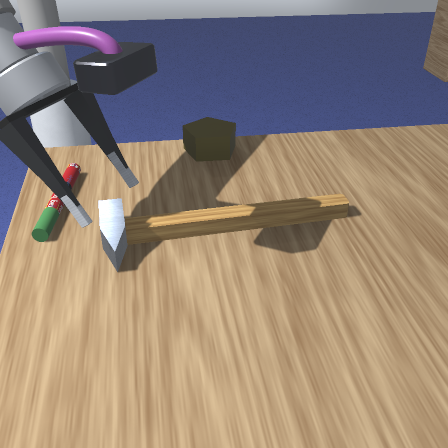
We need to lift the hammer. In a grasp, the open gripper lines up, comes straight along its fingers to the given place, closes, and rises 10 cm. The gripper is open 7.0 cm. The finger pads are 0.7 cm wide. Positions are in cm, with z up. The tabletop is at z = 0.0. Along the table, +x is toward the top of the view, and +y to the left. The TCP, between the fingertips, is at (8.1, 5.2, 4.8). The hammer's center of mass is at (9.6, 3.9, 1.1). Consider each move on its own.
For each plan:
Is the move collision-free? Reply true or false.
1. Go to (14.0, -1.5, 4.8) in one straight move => true
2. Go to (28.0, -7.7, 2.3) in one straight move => false
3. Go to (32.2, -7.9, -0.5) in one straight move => false
